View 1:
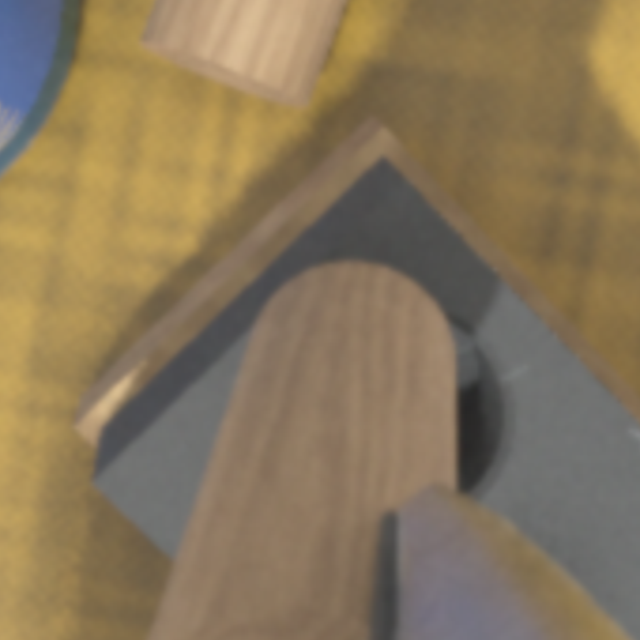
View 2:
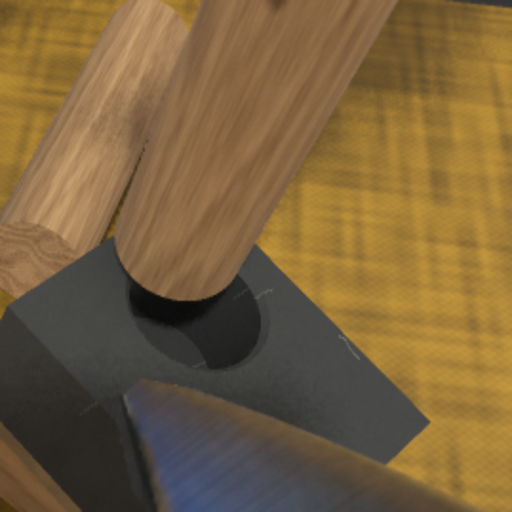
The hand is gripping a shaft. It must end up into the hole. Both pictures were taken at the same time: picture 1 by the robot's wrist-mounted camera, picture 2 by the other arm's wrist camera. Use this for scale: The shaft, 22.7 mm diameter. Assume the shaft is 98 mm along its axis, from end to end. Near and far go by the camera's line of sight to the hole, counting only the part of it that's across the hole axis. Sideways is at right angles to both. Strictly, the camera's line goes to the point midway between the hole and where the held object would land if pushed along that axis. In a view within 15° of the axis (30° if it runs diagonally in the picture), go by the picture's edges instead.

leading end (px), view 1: (352, 362)
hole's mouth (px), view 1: (397, 420)
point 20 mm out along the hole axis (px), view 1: (416, 461)
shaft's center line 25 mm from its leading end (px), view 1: (340, 431)
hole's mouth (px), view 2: (198, 304)
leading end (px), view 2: (178, 243)
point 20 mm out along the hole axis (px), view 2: (246, 237)
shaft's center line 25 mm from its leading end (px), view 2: (220, 156)
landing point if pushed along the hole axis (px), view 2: (166, 262)
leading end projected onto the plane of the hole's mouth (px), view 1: (348, 352)

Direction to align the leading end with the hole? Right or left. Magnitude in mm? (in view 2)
8.8 mm right

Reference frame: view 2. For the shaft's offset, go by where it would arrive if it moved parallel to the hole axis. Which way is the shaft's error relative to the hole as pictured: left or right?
Left

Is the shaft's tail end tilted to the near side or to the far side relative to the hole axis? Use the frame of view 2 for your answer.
near side

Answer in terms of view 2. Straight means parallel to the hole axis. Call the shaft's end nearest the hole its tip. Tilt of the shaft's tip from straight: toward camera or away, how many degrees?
Away, 8°

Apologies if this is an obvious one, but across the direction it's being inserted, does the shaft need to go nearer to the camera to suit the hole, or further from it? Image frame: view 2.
nearer

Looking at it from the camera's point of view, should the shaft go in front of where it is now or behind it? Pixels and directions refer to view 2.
front

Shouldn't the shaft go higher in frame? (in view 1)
No

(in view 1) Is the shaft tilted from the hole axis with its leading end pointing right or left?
right

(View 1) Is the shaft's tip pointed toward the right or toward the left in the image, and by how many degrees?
Toward the right, 7°
